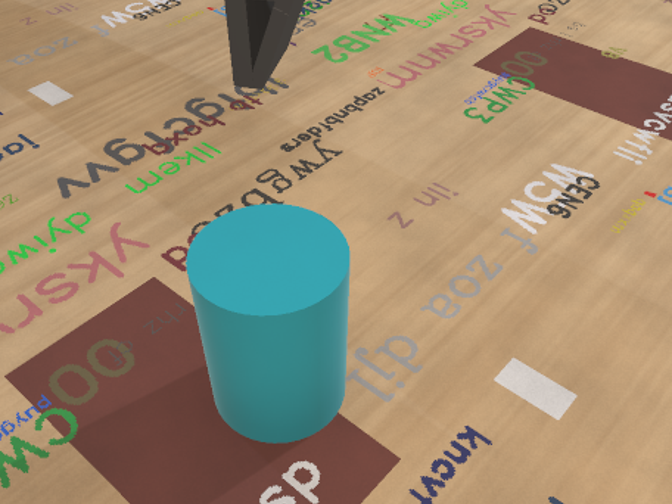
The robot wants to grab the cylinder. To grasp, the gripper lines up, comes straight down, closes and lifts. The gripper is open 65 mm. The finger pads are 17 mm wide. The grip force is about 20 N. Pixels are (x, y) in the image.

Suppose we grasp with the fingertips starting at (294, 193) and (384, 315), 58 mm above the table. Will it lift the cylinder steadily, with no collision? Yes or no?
No
